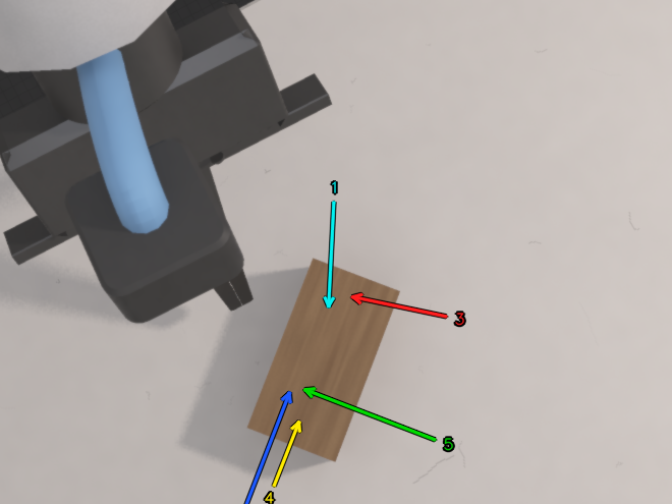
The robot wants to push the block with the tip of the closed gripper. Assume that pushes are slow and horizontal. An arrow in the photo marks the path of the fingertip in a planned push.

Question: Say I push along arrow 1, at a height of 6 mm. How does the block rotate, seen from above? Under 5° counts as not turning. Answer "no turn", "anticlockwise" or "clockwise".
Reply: no turn

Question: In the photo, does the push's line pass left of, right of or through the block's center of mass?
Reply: Through it

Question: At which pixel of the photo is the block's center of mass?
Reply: (323, 360)

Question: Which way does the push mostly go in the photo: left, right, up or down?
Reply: down

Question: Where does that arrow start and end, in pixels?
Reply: From (333, 202) to (328, 306)
